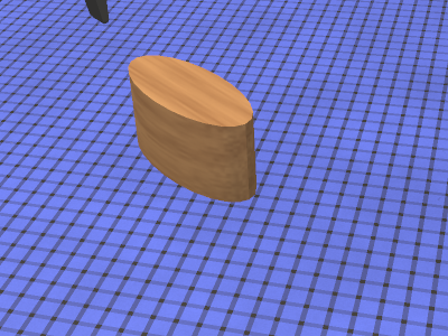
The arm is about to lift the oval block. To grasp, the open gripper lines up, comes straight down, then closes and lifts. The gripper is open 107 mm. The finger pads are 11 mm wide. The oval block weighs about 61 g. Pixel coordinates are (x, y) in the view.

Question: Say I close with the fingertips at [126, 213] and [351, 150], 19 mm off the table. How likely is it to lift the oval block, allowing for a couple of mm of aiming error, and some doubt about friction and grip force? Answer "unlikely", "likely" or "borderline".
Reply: unlikely
